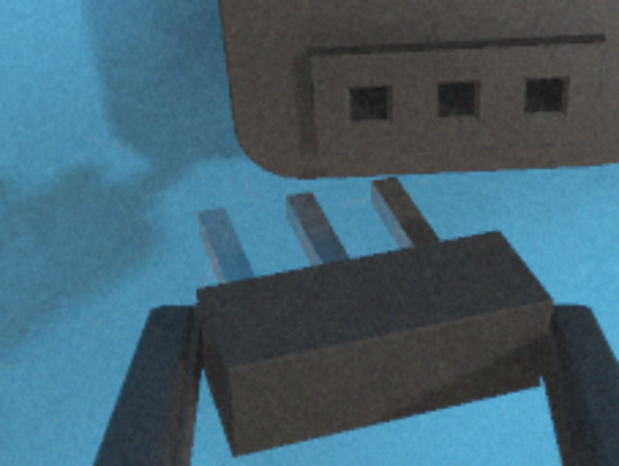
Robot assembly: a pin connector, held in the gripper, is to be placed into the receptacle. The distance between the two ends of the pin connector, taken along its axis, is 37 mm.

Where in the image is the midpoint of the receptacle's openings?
[456, 102]
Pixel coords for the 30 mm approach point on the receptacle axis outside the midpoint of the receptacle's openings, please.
[480, 231]
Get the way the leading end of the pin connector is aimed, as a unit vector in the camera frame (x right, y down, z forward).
[-0.30, -0.57, 0.76]
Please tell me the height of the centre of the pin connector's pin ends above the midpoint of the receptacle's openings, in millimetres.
11 mm
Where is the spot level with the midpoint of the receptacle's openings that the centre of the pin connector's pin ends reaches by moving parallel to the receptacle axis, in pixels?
[300, 159]
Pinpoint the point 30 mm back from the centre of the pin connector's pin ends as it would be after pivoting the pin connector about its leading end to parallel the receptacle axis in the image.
[294, 355]
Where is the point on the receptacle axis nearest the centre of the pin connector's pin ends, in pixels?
[464, 146]
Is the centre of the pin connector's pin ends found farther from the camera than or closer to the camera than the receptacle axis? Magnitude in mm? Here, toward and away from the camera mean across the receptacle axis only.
farther, 7 mm
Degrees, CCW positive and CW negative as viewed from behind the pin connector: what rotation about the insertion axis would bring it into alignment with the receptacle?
3°
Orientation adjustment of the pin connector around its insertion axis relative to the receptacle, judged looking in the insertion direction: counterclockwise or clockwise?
counterclockwise
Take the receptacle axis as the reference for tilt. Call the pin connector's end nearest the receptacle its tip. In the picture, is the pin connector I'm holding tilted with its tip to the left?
Yes
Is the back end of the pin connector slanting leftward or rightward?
It slants rightward.
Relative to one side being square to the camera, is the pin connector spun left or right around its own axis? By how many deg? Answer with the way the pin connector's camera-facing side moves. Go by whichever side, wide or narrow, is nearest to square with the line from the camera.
right, 23°
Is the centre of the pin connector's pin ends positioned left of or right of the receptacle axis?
left
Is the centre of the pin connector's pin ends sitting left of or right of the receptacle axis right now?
left
